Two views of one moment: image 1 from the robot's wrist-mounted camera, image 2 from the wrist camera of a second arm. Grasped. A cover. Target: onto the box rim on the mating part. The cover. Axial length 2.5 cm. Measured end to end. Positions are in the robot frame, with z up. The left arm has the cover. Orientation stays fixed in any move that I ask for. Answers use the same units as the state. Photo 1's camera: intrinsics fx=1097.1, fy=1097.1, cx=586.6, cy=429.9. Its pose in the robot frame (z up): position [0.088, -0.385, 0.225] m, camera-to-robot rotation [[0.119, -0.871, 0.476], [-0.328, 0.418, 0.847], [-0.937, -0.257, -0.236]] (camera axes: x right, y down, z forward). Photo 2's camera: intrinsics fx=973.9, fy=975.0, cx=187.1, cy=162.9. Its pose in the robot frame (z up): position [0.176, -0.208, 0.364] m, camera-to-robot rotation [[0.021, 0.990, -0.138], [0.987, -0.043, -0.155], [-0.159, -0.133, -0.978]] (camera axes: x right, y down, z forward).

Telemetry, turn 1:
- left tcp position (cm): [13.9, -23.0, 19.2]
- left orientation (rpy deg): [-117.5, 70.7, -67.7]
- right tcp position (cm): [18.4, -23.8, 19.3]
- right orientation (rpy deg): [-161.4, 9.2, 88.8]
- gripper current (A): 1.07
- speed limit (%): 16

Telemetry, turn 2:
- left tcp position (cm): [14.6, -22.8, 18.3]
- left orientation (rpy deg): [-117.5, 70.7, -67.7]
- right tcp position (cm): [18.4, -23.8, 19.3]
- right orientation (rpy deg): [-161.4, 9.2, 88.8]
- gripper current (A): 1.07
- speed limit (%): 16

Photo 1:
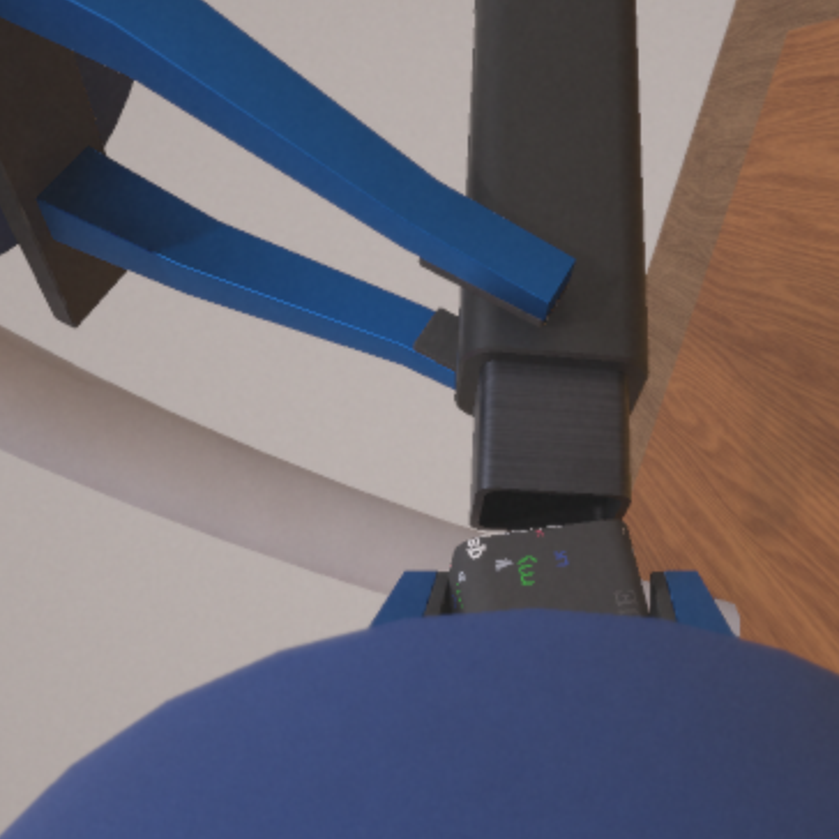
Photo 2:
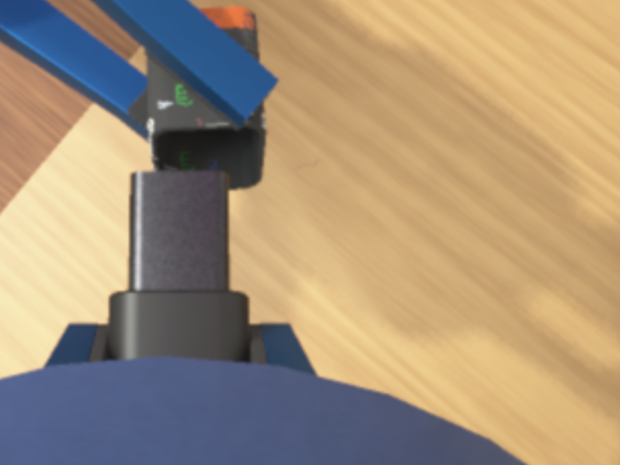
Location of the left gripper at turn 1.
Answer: [13.9, -23.0, 19.2]
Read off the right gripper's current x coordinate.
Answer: 18.4 cm
